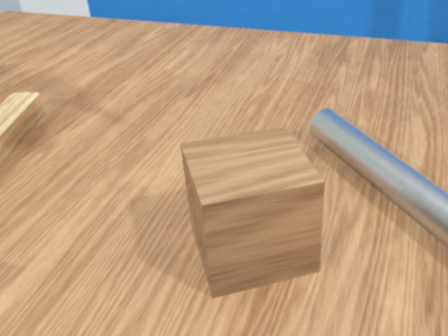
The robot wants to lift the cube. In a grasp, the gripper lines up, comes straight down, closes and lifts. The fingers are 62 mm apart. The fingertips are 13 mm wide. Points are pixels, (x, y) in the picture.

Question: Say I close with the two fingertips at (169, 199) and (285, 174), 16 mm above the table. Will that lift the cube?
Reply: No.
